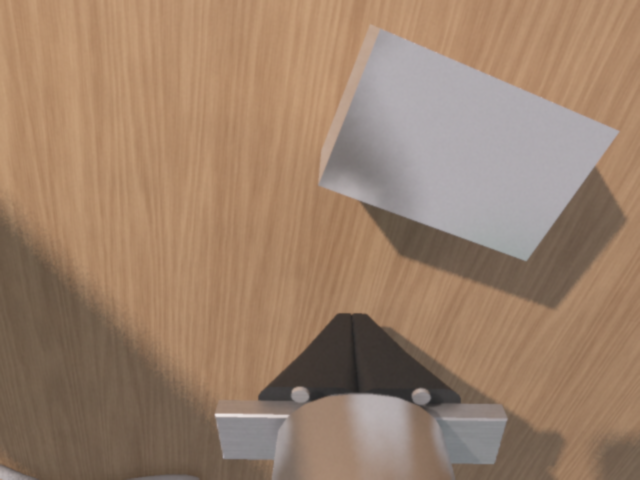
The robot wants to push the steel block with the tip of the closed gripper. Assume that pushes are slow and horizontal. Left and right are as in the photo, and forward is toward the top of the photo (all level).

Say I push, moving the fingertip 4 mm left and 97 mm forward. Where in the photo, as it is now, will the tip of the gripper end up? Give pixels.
[351, 72]

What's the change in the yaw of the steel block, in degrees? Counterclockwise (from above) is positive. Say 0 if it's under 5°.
-45

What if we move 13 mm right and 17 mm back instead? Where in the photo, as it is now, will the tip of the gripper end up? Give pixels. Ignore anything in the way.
[379, 348]

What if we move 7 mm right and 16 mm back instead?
[366, 345]

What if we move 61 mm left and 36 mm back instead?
[218, 375]

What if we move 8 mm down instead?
[351, 305]

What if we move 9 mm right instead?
[373, 317]

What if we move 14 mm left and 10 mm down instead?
[319, 301]

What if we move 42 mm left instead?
[253, 315]

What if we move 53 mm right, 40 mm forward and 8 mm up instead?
[504, 246]
